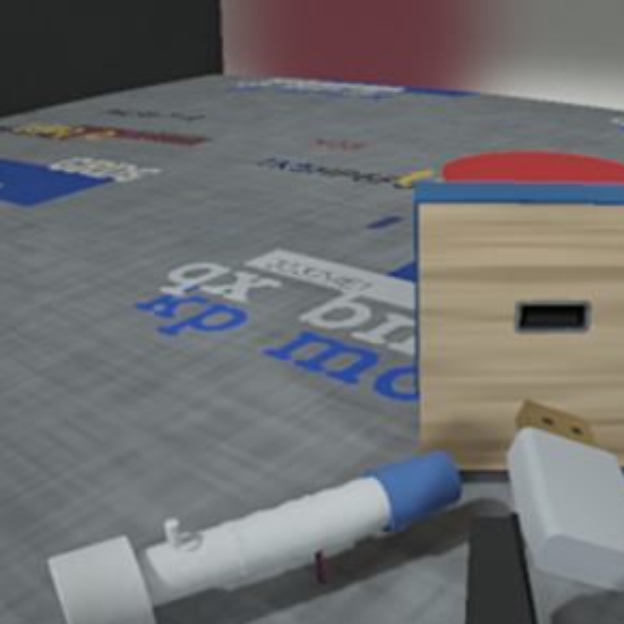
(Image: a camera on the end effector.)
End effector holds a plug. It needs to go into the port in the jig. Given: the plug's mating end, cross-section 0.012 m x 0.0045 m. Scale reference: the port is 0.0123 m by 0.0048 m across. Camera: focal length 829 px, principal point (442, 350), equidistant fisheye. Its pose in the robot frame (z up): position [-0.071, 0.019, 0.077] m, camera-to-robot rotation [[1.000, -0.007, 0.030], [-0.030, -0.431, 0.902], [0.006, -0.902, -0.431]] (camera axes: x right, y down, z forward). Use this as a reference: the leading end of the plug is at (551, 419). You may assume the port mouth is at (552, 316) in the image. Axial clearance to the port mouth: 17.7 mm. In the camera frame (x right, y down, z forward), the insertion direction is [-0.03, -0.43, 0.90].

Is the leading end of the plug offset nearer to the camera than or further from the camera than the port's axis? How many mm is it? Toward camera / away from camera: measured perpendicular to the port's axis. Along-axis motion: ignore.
10 mm further

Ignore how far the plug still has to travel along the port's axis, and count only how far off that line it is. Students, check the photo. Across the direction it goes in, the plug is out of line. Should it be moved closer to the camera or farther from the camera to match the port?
Closer

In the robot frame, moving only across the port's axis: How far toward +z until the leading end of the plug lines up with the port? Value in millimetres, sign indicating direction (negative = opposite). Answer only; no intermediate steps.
+11

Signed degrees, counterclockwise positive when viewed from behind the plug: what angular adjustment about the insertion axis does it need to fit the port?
+21

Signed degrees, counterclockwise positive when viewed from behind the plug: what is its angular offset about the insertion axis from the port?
-21

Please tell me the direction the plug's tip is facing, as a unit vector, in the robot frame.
[0.00, 1.00, 0.00]

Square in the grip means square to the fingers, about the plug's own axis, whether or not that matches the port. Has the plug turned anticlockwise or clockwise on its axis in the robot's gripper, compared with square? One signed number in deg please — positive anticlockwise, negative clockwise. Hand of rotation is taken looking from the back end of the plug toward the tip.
-21

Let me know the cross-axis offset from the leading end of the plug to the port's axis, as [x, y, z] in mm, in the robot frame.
[2.1, 0.0, 11.4]

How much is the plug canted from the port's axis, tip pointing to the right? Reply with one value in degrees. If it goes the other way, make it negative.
0
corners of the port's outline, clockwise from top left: (520, 304), (586, 304), (584, 328), (518, 328)
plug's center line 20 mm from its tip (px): (570, 487)
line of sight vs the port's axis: 25 degrees
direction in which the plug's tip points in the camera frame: [-0.03, -0.43, 0.90]
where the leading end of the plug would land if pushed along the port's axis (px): (537, 372)
